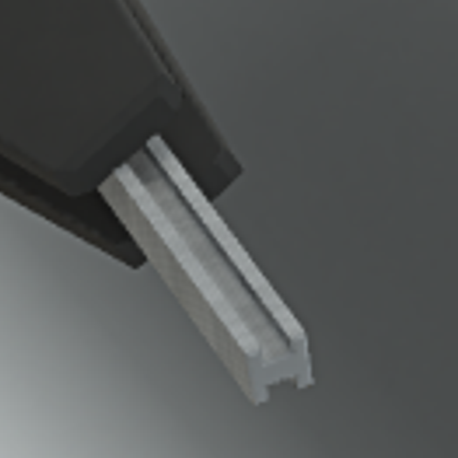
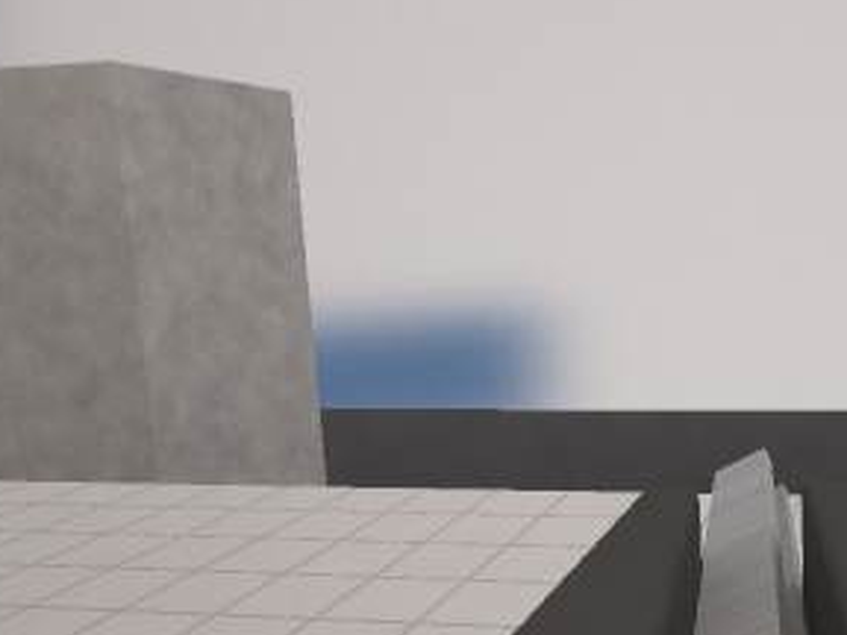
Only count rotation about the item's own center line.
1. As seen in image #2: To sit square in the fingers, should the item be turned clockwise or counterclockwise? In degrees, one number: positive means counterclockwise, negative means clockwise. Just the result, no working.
-25
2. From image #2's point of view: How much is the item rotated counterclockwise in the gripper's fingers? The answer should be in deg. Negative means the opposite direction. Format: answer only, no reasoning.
25
